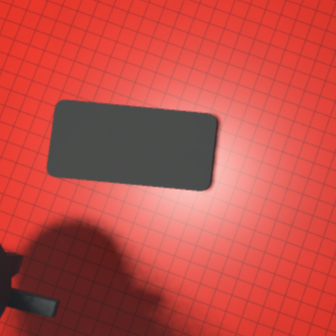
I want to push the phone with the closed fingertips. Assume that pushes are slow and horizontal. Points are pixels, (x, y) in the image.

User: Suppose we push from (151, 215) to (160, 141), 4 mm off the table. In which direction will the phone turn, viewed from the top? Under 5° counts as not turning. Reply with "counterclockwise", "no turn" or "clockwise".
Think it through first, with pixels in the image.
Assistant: In the image, it goes mostly up.
The center of mass is at (133, 145).
The push's line passes right of the center of mass.
Pushing up, right of the center of mass, turns it counterclockwise.
Answer: counterclockwise
